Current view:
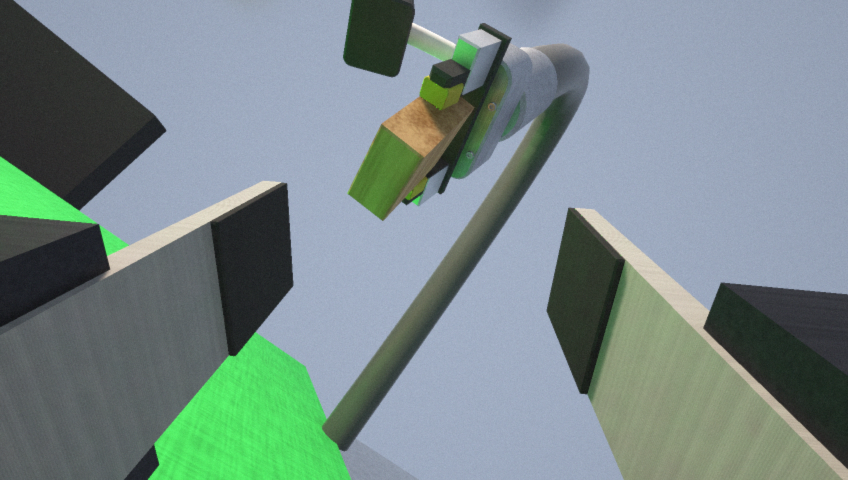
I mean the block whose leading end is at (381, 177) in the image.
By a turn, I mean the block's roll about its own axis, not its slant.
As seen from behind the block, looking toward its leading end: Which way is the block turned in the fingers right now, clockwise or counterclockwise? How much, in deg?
11° counterclockwise
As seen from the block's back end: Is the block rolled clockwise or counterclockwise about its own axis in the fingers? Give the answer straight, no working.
counterclockwise
